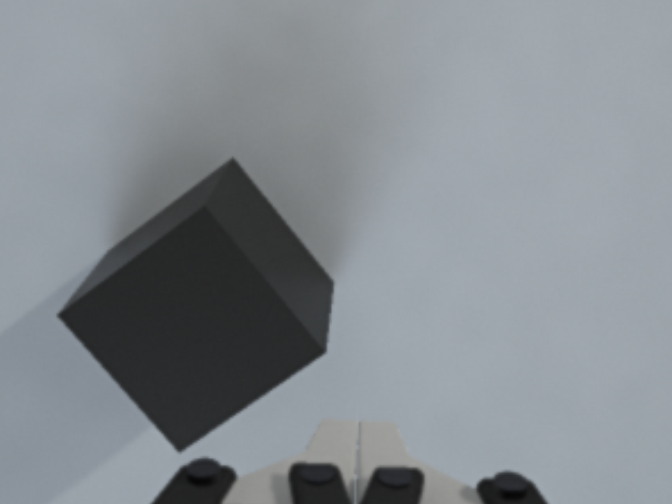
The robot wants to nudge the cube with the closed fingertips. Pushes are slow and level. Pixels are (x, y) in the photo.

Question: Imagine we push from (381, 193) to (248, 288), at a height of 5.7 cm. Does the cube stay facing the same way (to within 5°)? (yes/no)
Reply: yes
